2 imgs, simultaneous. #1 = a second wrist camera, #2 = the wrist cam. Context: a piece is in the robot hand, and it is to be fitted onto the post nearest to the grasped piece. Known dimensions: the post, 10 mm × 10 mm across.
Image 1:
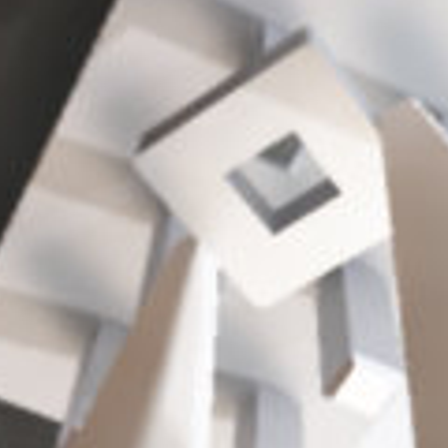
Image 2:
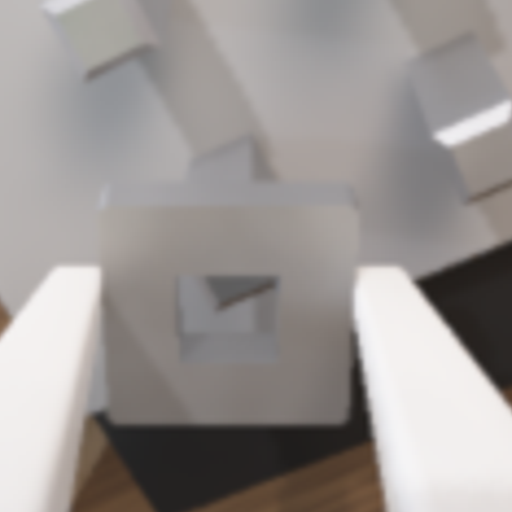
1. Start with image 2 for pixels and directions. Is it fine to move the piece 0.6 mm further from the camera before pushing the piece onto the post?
Not yet. Twist the piece 26.3 degrees anticlockwise, as seen from its back end. Then make that move, and push it straight on.
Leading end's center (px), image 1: (283, 160)
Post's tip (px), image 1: (278, 138)
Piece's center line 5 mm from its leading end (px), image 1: (283, 177)
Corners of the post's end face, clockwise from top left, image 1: (268, 106), (313, 128), (289, 168), (244, 147)
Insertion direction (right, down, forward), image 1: [-0.02, -0.46, 0.89]
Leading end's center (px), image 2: (228, 290)
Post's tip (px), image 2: (232, 270)
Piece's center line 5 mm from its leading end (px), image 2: (228, 311)
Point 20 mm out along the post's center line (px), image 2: (229, 355)
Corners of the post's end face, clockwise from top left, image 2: (193, 258), (245, 235), (271, 282), (219, 304)
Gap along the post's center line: 6.4 mm
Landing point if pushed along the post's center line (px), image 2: (229, 266)
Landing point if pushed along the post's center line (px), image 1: (283, 140)
